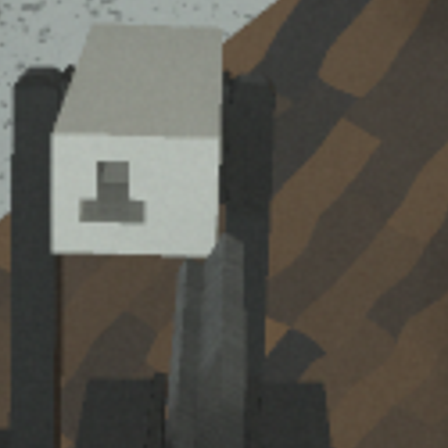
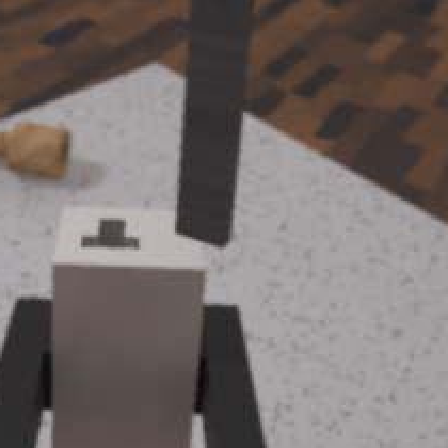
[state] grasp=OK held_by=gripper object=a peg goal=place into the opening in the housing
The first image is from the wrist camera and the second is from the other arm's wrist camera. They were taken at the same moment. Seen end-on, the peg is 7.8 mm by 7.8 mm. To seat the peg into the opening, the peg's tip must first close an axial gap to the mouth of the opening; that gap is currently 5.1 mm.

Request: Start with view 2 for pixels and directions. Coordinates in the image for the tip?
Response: (210, 231)
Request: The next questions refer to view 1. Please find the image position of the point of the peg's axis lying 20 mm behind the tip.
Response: (217, 328)
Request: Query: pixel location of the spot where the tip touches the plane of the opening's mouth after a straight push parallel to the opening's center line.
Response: (218, 243)
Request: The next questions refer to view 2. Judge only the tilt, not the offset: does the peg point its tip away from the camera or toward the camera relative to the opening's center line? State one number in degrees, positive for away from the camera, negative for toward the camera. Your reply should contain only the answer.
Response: 0
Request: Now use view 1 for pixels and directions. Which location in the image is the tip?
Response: (218, 259)
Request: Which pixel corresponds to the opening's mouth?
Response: (112, 192)
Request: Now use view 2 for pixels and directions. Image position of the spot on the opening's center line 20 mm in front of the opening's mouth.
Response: (115, 113)
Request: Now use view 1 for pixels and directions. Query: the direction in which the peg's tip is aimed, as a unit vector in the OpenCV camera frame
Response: [-0.06, -0.30, 0.95]
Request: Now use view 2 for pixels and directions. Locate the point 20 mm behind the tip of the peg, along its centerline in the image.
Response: (221, 103)
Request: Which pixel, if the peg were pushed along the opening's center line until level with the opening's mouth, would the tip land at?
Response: (207, 261)
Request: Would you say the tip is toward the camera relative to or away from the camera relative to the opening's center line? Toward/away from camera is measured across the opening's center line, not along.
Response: Toward
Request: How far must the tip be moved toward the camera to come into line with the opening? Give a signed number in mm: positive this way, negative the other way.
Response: -7
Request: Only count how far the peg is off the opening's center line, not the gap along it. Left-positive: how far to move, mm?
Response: 15 mm
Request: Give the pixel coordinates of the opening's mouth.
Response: (111, 233)
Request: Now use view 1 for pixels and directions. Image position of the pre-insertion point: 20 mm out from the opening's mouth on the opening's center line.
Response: (99, 253)
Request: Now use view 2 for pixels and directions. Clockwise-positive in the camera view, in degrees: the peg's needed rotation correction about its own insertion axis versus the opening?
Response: -29°
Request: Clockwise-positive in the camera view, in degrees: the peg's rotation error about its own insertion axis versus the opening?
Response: 29°
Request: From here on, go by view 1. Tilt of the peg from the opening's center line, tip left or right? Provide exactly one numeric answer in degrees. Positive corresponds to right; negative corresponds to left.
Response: 0
